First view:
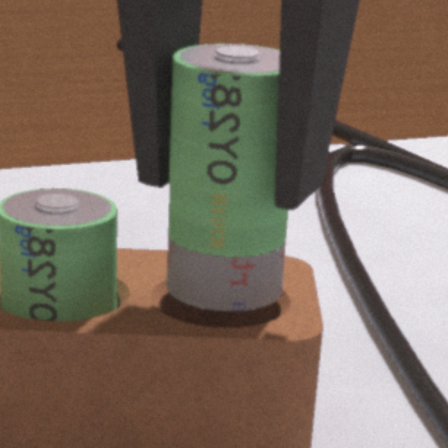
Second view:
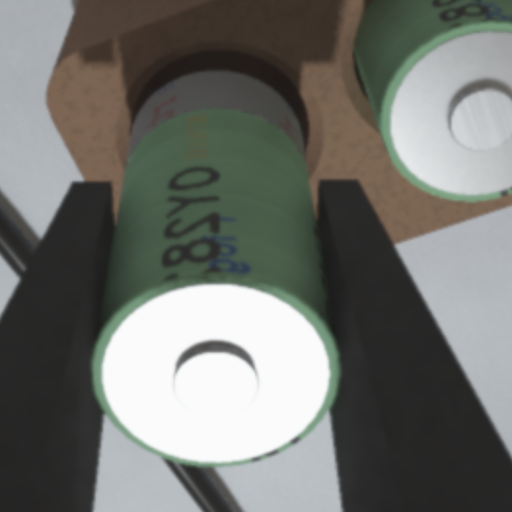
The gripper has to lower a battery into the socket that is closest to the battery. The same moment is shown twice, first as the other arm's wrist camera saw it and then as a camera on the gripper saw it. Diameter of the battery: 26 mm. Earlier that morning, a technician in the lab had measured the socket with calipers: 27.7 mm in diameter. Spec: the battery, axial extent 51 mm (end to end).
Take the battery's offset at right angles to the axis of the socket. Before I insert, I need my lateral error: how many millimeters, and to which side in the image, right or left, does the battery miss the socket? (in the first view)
0.7 mm, right
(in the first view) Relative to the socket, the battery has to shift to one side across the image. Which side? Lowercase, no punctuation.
left
